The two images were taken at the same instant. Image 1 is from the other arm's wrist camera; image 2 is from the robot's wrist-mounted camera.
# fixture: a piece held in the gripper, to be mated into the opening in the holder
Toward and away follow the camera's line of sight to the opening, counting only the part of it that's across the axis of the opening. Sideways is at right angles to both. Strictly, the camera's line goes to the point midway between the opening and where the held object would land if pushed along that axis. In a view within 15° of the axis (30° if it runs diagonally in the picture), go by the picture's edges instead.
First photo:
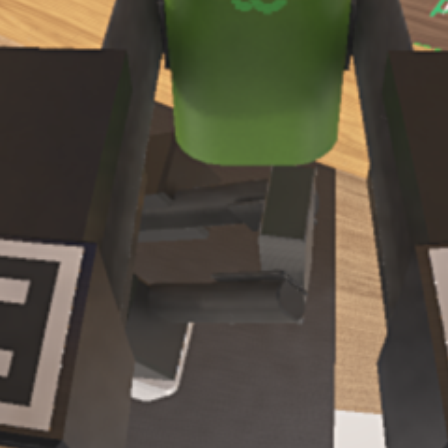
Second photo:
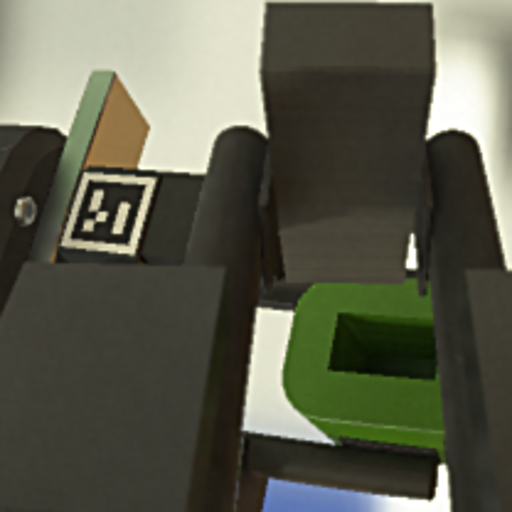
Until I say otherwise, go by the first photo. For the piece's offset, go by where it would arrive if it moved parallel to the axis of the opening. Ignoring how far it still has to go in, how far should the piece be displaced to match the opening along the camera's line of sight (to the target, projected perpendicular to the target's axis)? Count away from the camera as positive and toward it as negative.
+1.3 mm
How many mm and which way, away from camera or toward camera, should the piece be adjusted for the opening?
1.3 mm away from the camera.
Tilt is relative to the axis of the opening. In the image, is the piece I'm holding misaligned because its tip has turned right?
No
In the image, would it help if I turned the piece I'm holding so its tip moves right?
Yes
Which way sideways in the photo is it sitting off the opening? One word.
right
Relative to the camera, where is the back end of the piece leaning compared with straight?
Away from the camera
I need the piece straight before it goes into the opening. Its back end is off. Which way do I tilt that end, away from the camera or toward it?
Toward the camera.
